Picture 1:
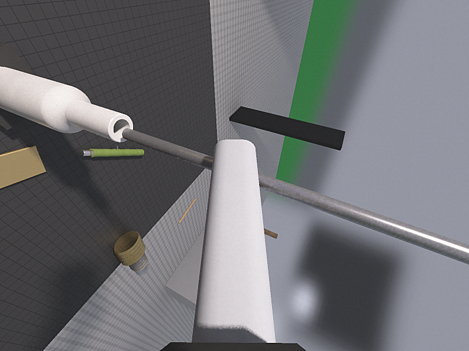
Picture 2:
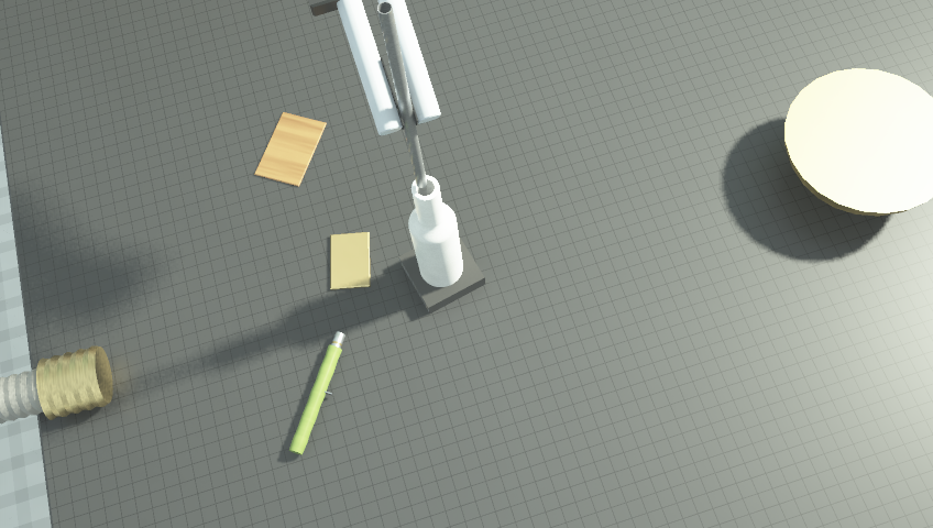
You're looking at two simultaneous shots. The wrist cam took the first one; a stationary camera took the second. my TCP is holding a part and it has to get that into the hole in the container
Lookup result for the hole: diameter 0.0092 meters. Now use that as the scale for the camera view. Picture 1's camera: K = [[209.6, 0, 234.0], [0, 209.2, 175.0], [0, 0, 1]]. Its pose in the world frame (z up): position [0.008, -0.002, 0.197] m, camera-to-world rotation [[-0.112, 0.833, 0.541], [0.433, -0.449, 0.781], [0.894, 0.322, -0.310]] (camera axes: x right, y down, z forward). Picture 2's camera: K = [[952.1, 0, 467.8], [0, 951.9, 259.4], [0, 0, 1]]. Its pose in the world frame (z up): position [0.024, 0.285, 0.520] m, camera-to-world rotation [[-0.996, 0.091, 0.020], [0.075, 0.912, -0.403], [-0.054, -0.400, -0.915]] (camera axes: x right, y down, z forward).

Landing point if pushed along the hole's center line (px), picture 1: [121, 131]
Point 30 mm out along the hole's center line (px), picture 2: [418, 156]
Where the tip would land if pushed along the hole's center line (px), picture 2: [422, 186]
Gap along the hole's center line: 3.8 mm
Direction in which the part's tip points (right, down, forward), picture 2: [0.05, 0.40, 0.92]
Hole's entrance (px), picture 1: [121, 128]
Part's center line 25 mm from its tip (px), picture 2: [416, 157]
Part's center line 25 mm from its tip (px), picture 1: [168, 148]
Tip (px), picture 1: [126, 133]
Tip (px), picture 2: [421, 182]
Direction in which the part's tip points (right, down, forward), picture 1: [-0.89, -0.32, 0.31]
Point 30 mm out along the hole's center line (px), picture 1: [171, 145]
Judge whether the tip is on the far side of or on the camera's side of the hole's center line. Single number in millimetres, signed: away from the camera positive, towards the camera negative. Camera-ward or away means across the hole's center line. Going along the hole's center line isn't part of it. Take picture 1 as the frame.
0.2
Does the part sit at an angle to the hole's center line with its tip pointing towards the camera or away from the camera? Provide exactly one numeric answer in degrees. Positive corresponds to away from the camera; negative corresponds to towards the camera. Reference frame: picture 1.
0
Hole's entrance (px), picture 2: [425, 187]
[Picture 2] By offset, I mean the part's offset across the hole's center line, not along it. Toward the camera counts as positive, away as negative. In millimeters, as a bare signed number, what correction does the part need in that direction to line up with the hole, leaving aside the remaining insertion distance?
0.9
